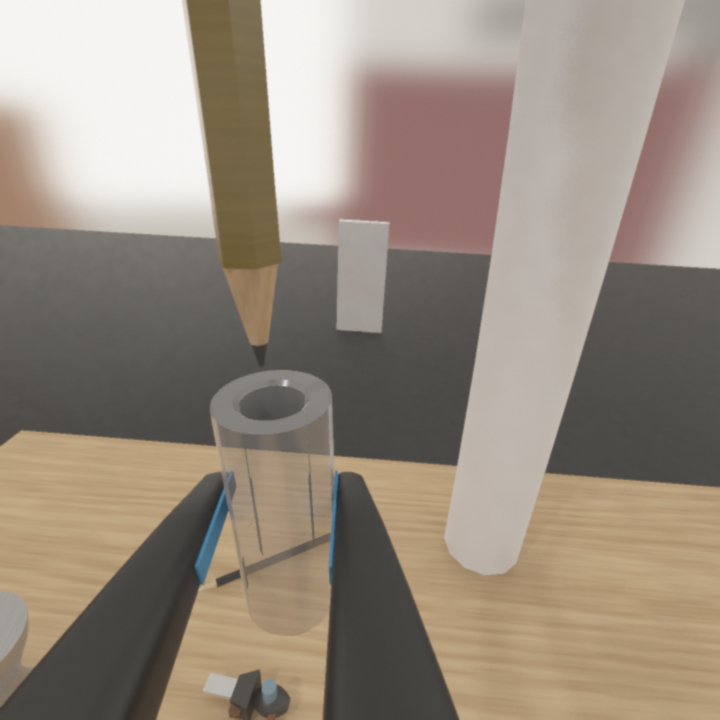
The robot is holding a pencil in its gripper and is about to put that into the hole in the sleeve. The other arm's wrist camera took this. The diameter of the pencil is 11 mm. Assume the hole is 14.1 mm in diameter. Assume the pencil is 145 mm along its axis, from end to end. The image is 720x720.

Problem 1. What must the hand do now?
Move the pencil 1.4 mm right and 4.1 mm farther from the camera. Then push it straight in.
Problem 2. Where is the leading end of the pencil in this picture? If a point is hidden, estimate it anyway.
[261, 365]
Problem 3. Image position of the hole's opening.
[272, 398]
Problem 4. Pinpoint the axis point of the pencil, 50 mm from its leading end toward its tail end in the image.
[225, 43]
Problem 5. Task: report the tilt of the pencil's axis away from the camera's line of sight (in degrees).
63 degrees
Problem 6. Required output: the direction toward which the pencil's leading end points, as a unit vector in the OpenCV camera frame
[-0.01, 0.89, 0.45]
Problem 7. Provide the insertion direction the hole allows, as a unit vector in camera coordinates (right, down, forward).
[0.00, 0.89, 0.45]
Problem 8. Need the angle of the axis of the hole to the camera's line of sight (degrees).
59 degrees
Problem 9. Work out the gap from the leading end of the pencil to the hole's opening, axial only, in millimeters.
10.1 mm
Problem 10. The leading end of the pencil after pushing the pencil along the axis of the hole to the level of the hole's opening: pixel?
[266, 409]
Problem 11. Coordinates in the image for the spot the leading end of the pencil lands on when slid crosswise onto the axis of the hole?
[267, 355]
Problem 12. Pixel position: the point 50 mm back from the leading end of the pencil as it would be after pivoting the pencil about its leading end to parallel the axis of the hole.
[224, 43]
